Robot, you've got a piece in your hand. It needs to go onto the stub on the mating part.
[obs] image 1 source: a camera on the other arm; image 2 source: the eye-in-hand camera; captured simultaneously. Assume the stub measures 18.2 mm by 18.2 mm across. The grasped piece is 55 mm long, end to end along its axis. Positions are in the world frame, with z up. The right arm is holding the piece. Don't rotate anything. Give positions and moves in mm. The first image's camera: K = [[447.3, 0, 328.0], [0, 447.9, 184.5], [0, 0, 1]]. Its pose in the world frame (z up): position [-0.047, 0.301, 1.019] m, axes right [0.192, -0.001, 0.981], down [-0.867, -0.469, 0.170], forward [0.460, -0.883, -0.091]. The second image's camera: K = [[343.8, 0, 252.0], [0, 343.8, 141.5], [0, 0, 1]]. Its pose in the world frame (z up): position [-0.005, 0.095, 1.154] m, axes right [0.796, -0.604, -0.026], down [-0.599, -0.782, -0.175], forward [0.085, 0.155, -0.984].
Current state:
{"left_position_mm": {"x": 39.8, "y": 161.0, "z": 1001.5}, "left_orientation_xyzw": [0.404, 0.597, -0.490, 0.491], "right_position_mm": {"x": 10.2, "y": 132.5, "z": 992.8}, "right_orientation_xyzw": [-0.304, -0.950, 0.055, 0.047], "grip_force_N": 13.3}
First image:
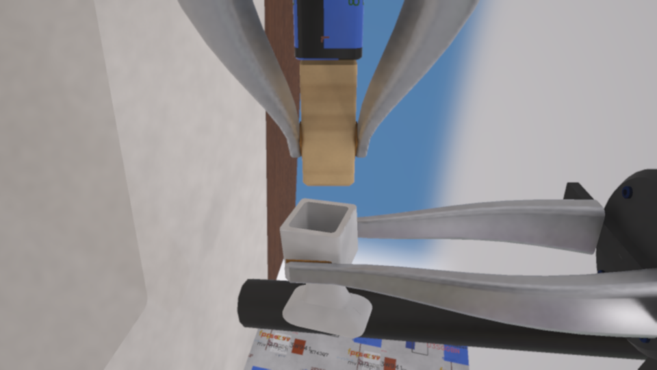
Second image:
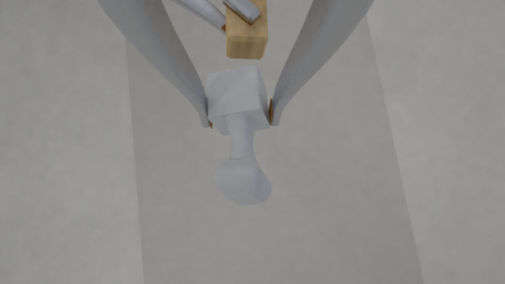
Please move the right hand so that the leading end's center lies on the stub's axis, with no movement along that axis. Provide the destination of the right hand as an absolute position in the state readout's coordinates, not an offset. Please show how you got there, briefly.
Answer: Now at {"x": 10.2, "y": 132.5, "z": 992.8}
Move by {"x": 3.9, "y": -2.4, "z": 2.8}
x: 10.2 + 3.9 = 14.1
y: 132.5 - 2.4 = 130.1
z: 992.8 + 2.8 = 995.6
Final answer: {"x": 14.1, "y": 130.1, "z": 995.6}
